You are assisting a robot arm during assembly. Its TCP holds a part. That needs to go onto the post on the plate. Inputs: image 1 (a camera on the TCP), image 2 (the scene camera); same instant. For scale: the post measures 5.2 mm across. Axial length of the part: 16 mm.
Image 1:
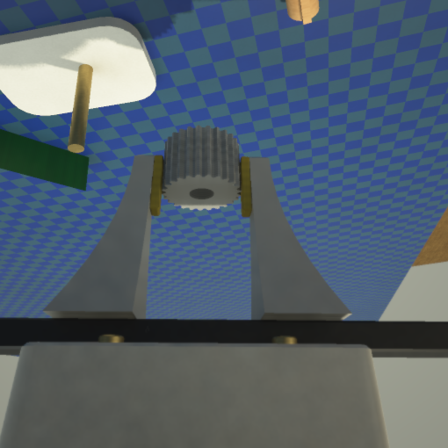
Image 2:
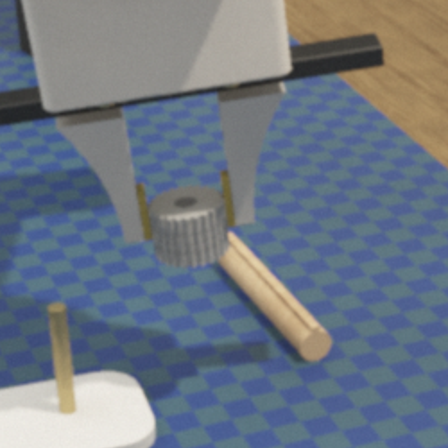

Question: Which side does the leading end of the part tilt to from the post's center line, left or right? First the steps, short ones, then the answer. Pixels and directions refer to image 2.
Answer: Leading end at [192, 249]
10 mm back along its center line: [188, 219]
If it were straight, that would be at [190, 219]
The difference has a component of 2.4 px left
At about 3.46 px/mm, that's 2.4 / 3.46 = 0.7 mm
Its back end leans asin(0.7 / 10) = 4° that way, so its leading end points right
So: right
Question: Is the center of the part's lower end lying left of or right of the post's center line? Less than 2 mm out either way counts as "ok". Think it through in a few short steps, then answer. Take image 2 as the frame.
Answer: Leading end at [192, 249], post at [56, 307]
Gap along the axis ≈ 9.2 mm
Pushed straight on, it lands at [194, 277]
Its miss has a component of 139.4 px right
Scale that way ≈ 3.43 px/mm
Offset = 139.4 / 3.43 = 40.6 mm
So: right
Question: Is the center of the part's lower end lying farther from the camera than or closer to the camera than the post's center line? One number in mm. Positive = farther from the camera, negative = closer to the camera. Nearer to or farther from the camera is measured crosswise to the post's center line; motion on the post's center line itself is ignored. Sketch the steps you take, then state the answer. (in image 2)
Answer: Image 2: leading end at [192, 249], post at [56, 307]
Image 1: leading end at [201, 146], post at [75, 148]
Let g be the gap along the axis, d the offset away from image 2's camera, and s the offset to the right in image 2
s ≈ 40.6 mm
In image 2 it looks 12.5 mm out along the axis: 0.87 g + 0.49 d - 0.02 s = 12.5
In image 1 it looks -4.2 mm out along the axis: 0.85 g - 0.51 d - 0.16 s = -4.2
Solving: g = 9.2 mm, d = 10.8 mm
So: 10.8
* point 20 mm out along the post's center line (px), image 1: [68, 204]
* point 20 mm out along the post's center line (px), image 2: [49, 246]
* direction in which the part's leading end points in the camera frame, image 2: [0.12, 0.84, 0.52]
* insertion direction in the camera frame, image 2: [0.05, 0.85, 0.52]
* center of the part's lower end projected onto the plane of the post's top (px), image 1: [199, 121]
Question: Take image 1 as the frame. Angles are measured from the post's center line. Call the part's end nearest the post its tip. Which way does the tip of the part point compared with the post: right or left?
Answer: Right
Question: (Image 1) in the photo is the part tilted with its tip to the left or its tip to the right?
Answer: right
